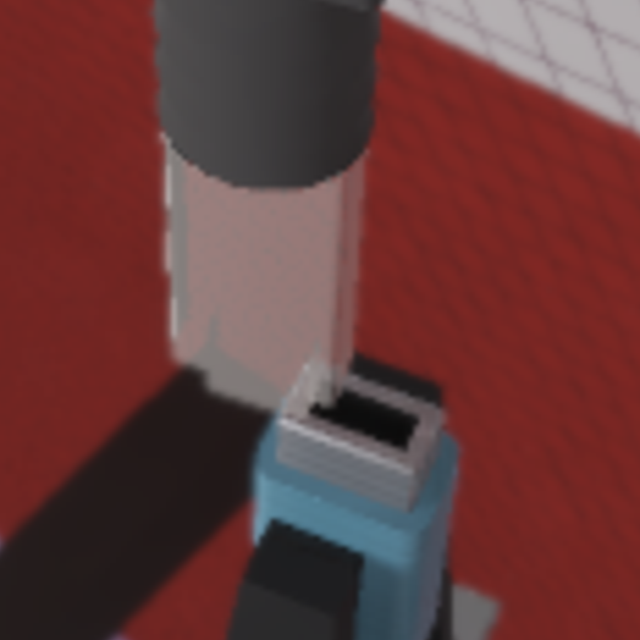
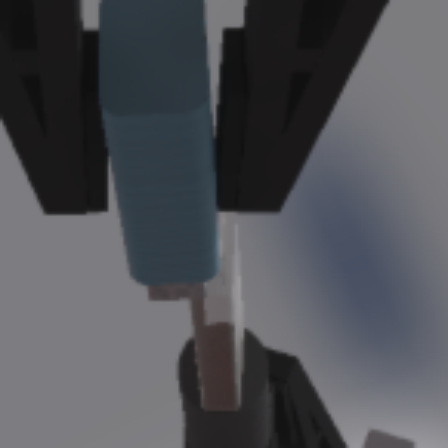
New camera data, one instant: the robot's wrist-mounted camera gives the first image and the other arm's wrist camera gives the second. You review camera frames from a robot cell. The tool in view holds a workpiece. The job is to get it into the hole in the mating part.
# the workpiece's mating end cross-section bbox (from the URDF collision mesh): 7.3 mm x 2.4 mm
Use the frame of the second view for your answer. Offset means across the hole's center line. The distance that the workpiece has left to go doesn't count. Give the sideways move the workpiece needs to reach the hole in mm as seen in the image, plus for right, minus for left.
-3.7 mm

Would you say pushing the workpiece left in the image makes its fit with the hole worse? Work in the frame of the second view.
No

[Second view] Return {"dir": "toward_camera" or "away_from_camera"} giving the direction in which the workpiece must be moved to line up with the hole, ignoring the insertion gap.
{"dir": "toward_camera"}
